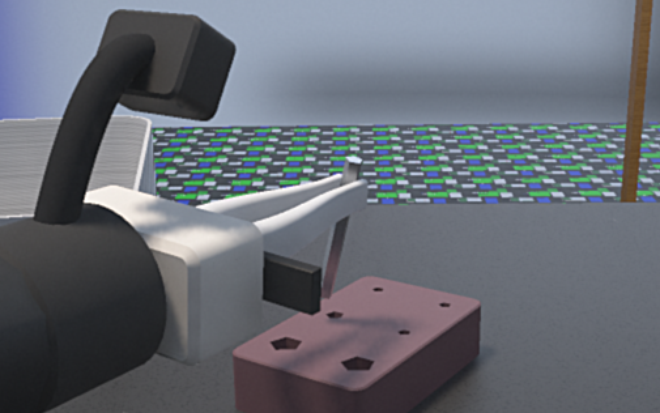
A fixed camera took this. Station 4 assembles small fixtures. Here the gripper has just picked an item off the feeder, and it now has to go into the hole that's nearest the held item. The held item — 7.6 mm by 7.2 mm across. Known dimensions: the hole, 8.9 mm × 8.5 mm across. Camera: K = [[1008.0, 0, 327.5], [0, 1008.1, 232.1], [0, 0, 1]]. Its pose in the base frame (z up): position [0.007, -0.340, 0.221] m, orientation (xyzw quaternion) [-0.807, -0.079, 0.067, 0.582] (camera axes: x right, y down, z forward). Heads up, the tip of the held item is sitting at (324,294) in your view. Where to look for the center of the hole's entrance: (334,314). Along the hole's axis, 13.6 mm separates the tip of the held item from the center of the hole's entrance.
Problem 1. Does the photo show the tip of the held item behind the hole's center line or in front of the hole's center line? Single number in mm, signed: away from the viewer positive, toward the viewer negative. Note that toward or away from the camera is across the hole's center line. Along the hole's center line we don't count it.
-8
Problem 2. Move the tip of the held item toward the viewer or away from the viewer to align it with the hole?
Away
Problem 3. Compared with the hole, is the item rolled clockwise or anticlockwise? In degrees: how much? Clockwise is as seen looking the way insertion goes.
Unclear from this view: somewhere between 28° clockwise and 11° anticlockwise. A closer look or another angle would help.
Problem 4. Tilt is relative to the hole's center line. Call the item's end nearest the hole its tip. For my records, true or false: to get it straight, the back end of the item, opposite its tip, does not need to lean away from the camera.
False
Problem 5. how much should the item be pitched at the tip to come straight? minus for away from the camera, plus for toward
+8°
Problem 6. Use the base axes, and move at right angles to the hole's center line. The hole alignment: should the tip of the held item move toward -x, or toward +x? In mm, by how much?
+x, 3 mm
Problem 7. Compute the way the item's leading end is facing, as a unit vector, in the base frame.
[-0.23, 0.09, -0.97]
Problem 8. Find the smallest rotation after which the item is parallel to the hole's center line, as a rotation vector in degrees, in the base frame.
[-5, -13, 0]
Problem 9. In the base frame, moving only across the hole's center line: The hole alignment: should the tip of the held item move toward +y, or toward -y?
+y
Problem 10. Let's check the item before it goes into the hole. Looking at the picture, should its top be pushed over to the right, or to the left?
Left
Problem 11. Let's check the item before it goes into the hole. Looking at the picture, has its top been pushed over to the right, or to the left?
Right
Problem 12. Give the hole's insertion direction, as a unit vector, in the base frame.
[0.00, 0.00, -1.00]
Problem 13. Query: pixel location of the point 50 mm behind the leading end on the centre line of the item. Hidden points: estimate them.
(345,201)
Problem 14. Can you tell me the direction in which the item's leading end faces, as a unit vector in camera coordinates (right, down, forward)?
[-0.19, 0.88, 0.43]
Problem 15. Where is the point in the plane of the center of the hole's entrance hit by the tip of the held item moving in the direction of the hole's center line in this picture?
(324,321)
